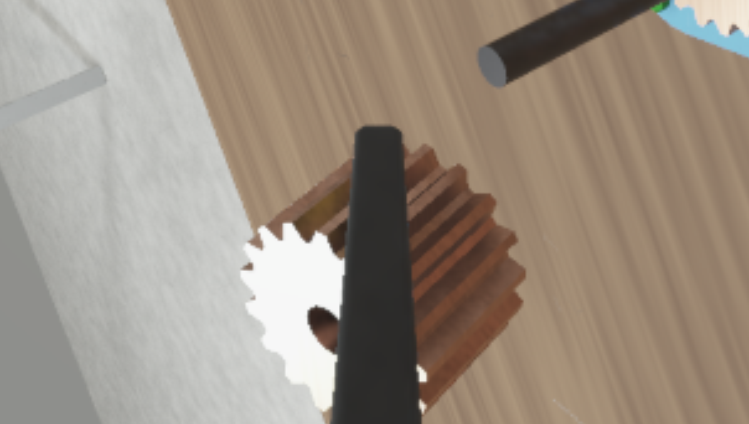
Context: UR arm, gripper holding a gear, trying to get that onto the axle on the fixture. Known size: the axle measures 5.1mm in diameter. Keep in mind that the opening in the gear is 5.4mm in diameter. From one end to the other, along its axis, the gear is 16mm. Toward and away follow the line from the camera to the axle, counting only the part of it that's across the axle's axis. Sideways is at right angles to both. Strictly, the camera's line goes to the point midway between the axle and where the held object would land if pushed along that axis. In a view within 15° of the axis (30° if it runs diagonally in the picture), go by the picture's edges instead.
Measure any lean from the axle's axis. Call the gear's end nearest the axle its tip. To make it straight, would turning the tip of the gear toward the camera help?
Yes
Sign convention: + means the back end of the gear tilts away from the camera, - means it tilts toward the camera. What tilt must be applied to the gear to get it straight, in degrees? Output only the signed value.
+14
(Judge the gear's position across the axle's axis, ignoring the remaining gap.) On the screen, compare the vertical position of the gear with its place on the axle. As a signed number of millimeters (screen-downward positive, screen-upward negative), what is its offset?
+13 mm
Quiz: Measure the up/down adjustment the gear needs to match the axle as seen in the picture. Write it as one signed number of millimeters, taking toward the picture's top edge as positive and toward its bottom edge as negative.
+13 mm
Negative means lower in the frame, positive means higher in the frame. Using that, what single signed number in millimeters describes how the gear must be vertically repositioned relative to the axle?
+13 mm
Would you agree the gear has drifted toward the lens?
Yes
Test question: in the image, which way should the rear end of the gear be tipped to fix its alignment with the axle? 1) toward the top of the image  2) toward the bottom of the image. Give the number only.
1
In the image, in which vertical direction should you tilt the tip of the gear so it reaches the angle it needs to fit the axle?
Down
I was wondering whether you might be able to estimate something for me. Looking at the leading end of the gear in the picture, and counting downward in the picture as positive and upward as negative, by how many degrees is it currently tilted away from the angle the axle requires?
-9°
